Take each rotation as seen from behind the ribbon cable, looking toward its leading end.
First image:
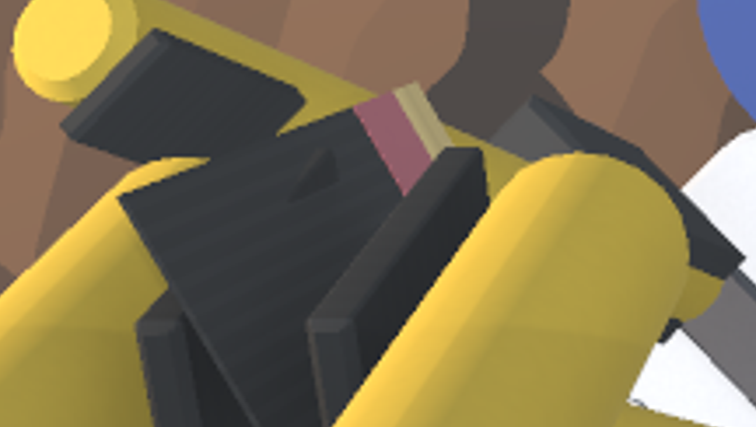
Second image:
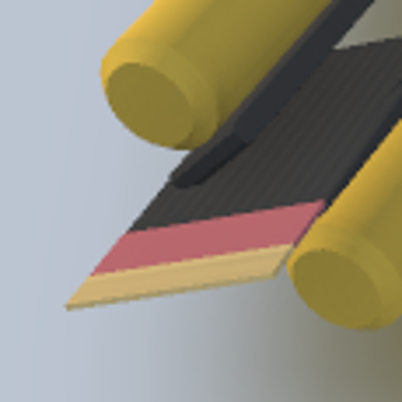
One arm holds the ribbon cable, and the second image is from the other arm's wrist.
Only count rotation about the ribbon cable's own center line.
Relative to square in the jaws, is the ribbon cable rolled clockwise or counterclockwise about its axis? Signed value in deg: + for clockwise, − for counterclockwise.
-27.1

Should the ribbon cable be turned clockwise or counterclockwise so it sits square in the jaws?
clockwise
